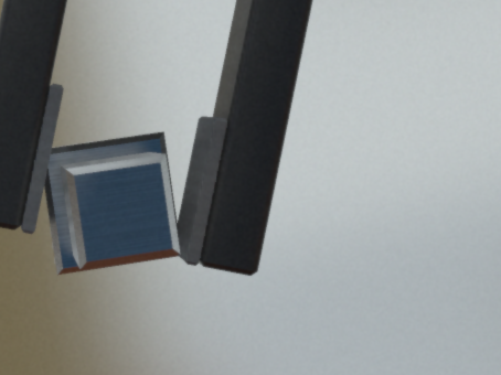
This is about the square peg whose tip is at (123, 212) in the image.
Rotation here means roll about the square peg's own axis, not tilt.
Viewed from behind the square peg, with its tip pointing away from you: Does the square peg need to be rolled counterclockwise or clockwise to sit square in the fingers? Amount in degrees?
19.7 deg counterclockwise
